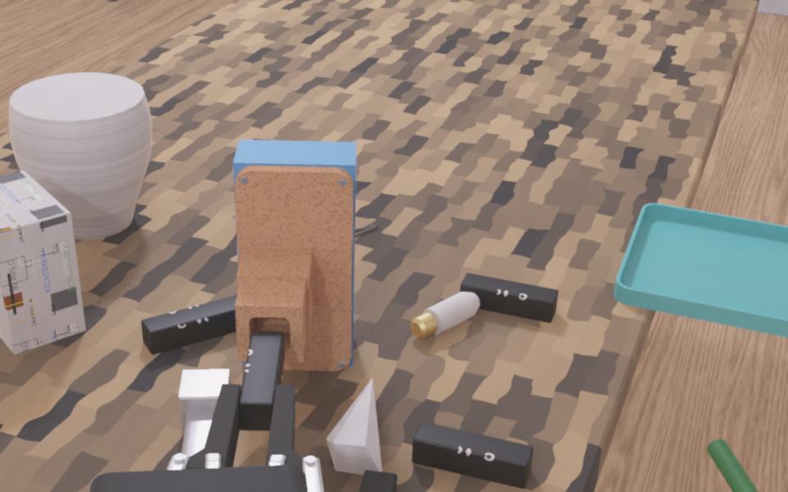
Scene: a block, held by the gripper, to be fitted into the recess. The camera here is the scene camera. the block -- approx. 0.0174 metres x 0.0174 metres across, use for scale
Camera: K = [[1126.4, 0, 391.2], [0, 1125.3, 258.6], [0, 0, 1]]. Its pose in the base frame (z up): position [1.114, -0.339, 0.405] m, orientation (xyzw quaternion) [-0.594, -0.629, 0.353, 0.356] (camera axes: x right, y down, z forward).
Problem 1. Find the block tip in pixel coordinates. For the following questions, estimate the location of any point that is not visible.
[268, 343]
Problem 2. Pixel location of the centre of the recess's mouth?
[269, 334]
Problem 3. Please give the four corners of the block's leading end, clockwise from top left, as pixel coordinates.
[252, 330], [283, 331], [283, 356], [253, 355]
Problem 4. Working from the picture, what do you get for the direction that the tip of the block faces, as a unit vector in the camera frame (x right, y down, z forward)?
[-0.01, -0.50, 0.87]
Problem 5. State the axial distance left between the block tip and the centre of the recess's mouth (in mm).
7 mm
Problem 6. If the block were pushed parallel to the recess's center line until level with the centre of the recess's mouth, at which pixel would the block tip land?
[269, 336]
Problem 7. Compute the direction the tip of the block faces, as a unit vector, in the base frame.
[-1.00, -0.05, 0.00]
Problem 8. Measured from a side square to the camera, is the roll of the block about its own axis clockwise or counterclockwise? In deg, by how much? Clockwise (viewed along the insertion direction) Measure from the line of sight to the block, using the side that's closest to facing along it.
counterclockwise, 8.9 degrees
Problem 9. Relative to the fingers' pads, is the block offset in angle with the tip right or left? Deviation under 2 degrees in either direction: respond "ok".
ok
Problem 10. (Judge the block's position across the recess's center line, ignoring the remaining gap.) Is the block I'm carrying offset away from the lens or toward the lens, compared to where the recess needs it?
It's offset away from the lens.
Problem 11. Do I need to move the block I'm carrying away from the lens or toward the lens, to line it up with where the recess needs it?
I need to move it toward the lens.
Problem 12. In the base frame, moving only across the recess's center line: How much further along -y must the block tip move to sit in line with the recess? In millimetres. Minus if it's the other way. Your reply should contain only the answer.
0
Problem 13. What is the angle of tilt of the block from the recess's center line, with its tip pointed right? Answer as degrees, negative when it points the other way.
0.3
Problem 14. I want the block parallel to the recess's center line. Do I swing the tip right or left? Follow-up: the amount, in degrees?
left, 0.3 degrees
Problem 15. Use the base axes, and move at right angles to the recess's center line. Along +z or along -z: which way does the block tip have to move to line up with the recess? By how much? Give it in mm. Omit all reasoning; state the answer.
+z, 2 mm
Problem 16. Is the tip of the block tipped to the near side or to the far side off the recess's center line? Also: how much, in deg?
0.0 degrees
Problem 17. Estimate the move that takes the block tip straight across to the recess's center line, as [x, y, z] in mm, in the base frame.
[0.0, 0.3, 1.5]
